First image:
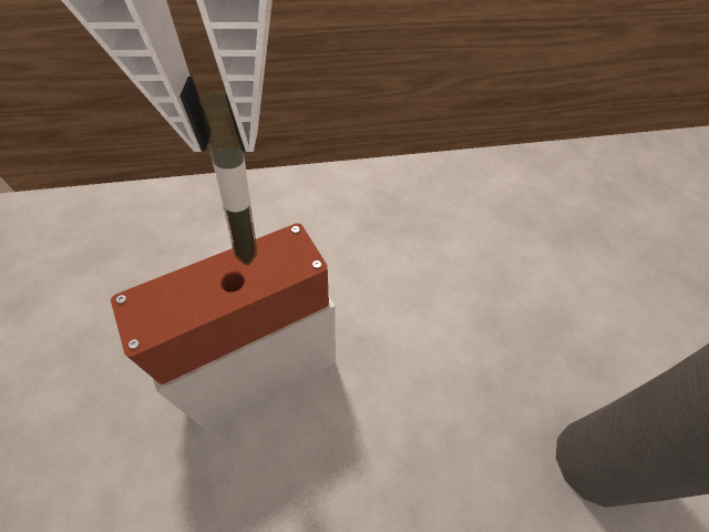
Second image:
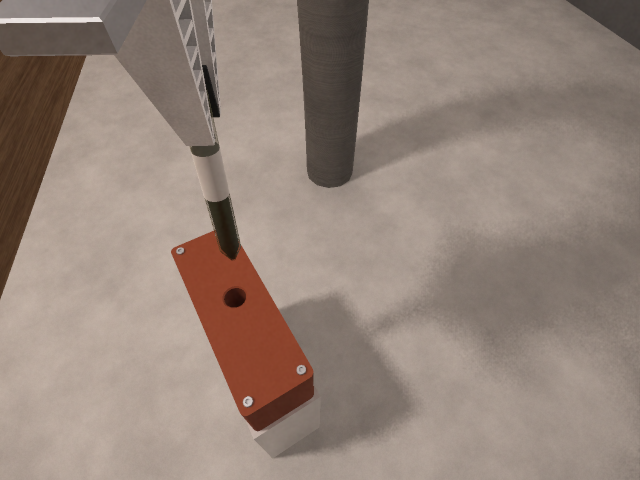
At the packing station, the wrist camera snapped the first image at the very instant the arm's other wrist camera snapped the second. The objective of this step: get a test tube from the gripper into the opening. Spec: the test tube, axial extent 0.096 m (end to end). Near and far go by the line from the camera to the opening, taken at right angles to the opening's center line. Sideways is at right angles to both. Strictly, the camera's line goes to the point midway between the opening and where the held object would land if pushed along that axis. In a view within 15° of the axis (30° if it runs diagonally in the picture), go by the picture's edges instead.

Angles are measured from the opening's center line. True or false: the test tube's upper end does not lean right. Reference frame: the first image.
false
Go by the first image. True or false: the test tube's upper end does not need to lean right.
true
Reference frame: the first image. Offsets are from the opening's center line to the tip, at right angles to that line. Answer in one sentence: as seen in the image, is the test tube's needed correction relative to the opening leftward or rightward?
Its needed correction is leftward.
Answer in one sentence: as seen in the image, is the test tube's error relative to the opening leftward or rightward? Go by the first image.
Its error is rightward.
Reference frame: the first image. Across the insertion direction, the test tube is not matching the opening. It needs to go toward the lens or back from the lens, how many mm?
Back from the lens, 6.8 mm.
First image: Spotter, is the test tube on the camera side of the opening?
Yes
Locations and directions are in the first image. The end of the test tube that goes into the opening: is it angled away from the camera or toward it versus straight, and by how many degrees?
Away from the camera, 3°
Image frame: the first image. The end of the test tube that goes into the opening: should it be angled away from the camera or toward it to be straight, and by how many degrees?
Toward the camera, 3°
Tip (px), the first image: [247, 263]
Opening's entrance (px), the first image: [232, 281]
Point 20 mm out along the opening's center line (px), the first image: [224, 261]
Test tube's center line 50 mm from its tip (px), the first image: [235, 198]
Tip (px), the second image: [233, 258]
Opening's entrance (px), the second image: [234, 296]
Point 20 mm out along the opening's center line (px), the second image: [228, 279]
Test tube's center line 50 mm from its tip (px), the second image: [215, 190]
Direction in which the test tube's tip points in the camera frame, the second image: [-0.02, 0.66, 0.75]
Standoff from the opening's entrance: 0.0210 m
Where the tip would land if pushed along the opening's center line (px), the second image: [239, 277]
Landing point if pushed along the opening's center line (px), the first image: [254, 284]
